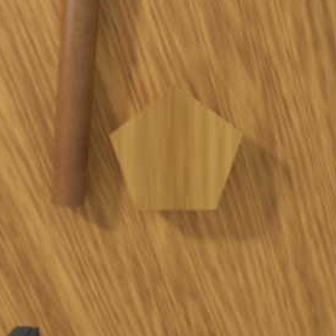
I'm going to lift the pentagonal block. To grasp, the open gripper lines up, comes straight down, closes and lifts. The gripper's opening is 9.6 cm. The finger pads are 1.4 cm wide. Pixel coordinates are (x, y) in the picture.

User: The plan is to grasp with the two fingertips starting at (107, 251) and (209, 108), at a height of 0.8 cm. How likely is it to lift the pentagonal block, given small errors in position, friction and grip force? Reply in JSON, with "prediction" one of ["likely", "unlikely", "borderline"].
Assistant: {"prediction": "borderline"}
